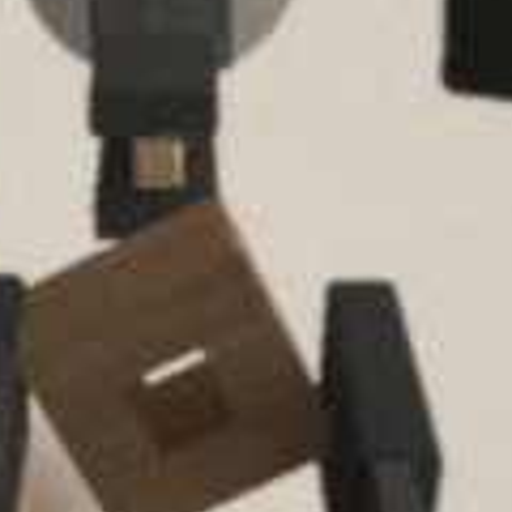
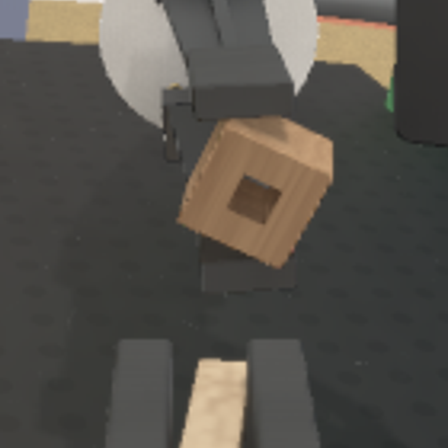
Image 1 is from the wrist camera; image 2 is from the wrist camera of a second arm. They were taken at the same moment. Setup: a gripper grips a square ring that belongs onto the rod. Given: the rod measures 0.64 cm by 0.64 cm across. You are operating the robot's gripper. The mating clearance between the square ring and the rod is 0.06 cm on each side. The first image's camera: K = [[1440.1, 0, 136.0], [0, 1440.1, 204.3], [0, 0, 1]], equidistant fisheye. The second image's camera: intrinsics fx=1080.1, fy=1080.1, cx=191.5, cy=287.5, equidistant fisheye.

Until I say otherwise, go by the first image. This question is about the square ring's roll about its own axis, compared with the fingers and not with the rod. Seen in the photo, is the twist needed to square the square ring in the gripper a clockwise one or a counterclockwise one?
It's a clockwise twist.

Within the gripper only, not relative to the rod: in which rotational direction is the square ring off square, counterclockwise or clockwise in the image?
Counterclockwise

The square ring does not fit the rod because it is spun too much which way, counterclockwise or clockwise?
counterclockwise

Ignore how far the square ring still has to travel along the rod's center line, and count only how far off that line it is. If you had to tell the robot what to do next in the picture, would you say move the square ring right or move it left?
I'd say move it left.

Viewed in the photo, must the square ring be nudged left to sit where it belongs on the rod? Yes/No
Yes

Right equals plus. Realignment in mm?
-1.5 mm

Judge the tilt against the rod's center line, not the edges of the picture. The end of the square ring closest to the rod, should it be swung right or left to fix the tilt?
It should be swung right.
